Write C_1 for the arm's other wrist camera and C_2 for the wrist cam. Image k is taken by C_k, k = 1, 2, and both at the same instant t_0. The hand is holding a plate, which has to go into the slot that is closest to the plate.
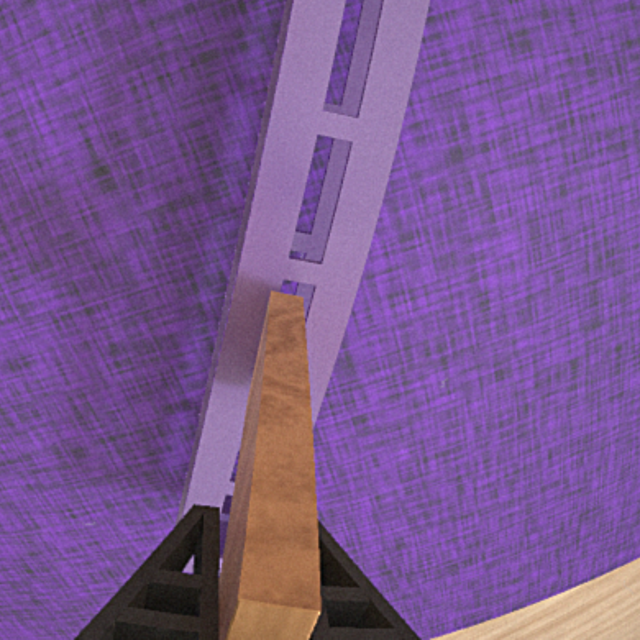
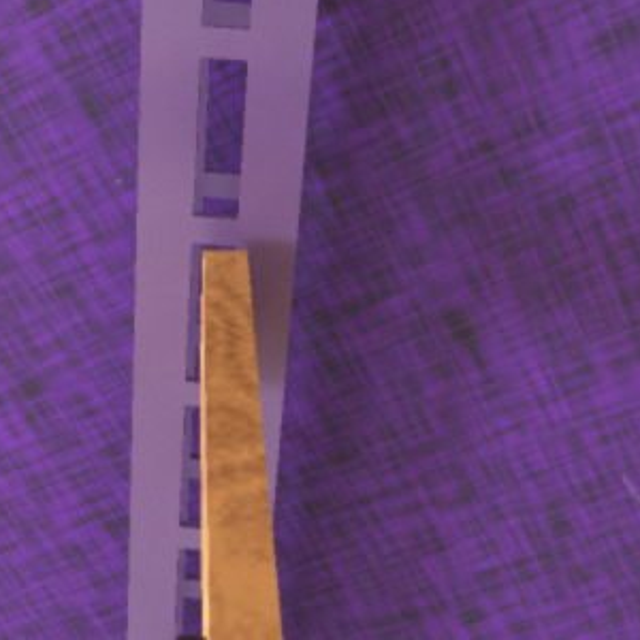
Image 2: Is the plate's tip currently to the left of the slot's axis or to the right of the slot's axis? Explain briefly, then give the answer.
Tip at (222, 317), slot at (210, 316)
Gap along the axis ≈ 3.3 mm
Pushed straight in, it lands at (224, 306)
Its miss has a component of 12.4 px to the right
Scale that way ≈ 6.23 px/mm
Offset = 12.4 / 6.23 = 2.0 mm
Answer: right
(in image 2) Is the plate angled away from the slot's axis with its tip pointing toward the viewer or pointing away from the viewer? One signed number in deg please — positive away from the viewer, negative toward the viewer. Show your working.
If it were straight, the plate would be seen about 31° from end-on
It's seen about 38° from end-on
Its back end leans 38 - 31 = 7° away from the viewer, so its tip points toward the viewer
Answer: -7
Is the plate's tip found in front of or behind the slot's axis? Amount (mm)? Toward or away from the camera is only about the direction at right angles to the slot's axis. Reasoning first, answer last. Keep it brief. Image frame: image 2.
Image 2: tip at (222, 317), slot at (210, 316)
Image 1: tip at (274, 350), slot at (285, 336)
Let g be the gap along the axis, d the offset away from image 2's camera, and s the offset to the right in image 2
s ≈ 2.0 mm
In image 2 it looks -0.1 mm out along the axis: 0.52 g + 0.86 d - 0.01 s = -0.1
In image 1 it looks 2.5 mm out along the axis: 0.49 g - 0.78 d - 0.39 s = 2.5
Solving: g = 3.3 mm, d = -2.1 mm
Answer: 2.1 mm in front
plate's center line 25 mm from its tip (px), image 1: (271, 406)
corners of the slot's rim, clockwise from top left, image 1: (283, 279), (316, 285), (287, 388), (256, 383)
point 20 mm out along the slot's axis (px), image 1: (293, 389)
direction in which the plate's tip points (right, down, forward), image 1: [0.13, -0.22, 0.97]
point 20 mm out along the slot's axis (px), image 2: (197, 389)
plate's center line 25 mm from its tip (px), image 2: (227, 434)
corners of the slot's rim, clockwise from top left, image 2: (191, 243), (236, 246), (227, 385), (185, 381)
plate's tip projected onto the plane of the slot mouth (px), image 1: (273, 342)
